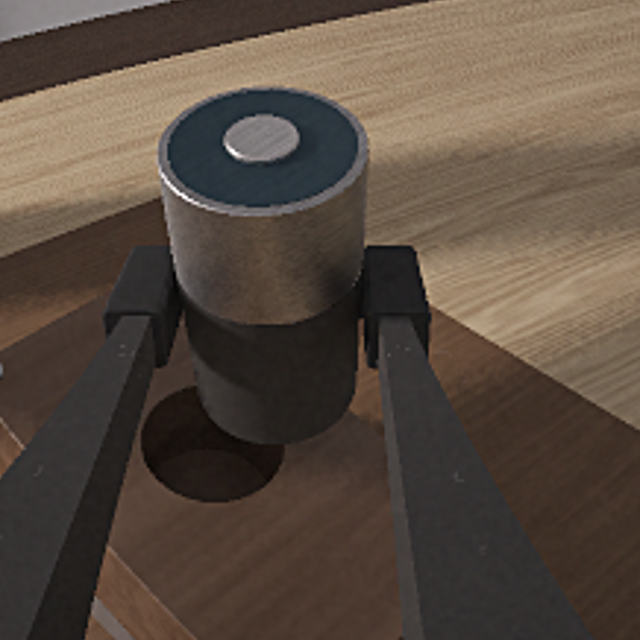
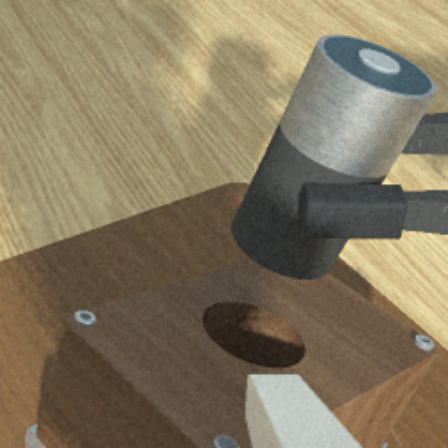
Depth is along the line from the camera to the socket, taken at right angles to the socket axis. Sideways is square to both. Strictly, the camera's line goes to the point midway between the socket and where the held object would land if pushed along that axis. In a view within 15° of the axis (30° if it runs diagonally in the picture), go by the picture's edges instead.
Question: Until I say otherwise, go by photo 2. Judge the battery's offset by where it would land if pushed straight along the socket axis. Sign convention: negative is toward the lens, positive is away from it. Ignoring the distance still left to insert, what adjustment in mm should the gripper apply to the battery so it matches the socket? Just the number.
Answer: -12.0

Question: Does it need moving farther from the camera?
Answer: No.

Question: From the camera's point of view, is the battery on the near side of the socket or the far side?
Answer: The far side.

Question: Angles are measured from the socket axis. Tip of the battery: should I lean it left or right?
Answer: Right.

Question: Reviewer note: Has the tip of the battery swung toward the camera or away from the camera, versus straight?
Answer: The tip has swung 6.8° away from the camera.

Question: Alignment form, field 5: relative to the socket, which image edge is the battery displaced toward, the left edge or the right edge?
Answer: Left edge

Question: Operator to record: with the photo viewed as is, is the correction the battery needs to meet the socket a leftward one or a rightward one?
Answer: Rightward
